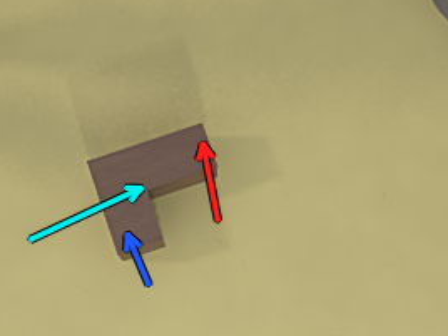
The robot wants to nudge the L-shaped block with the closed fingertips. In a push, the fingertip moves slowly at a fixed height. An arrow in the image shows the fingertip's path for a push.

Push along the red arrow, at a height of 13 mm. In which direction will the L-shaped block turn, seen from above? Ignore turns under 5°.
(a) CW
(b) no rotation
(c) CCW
c
